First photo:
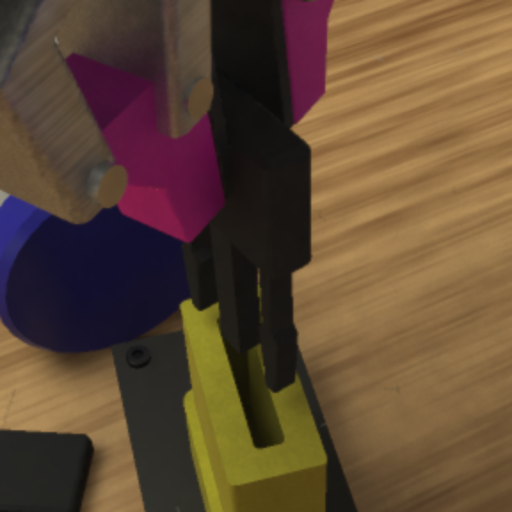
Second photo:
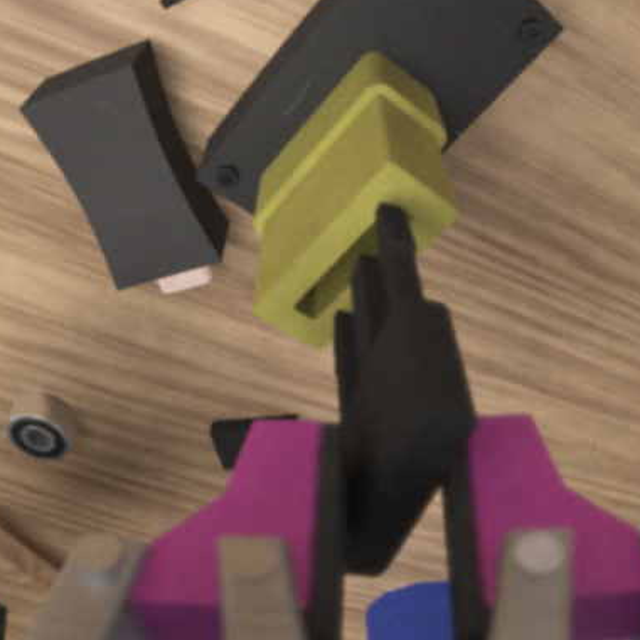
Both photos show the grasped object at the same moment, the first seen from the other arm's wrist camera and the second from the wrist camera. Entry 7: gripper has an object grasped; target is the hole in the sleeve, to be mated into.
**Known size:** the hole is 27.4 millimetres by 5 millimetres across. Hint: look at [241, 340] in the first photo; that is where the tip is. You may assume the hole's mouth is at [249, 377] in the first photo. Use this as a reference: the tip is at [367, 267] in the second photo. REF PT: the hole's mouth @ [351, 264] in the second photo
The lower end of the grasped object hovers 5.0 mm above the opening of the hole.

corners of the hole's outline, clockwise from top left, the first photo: [215, 318], [244, 311], [286, 442], [254, 450]
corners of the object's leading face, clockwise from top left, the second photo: [379, 201], [405, 207], [356, 326], [332, 320]
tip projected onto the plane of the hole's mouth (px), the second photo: [365, 249]
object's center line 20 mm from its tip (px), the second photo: [377, 347]
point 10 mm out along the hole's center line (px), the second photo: [353, 301]
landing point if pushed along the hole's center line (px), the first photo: [243, 359]
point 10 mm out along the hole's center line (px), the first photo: [246, 339]
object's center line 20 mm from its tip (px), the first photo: [234, 252]

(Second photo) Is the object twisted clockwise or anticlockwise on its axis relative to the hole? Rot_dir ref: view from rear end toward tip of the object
anticlockwise

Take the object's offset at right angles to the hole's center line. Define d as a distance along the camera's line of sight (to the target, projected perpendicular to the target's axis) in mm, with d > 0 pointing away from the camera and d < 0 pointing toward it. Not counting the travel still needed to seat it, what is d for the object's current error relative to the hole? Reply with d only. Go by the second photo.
-3

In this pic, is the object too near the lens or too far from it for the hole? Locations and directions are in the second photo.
Too near

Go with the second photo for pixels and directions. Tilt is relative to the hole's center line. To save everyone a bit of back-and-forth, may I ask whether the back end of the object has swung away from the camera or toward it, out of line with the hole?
Toward

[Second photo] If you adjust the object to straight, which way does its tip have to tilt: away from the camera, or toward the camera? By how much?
Toward the camera, 2 degrees
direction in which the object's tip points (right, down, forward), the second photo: [-0.09, -0.56, 0.82]

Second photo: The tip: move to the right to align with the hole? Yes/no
no

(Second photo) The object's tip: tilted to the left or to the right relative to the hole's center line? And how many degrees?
1° left

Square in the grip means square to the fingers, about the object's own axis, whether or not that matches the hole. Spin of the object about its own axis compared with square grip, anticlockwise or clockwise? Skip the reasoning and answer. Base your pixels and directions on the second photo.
clockwise
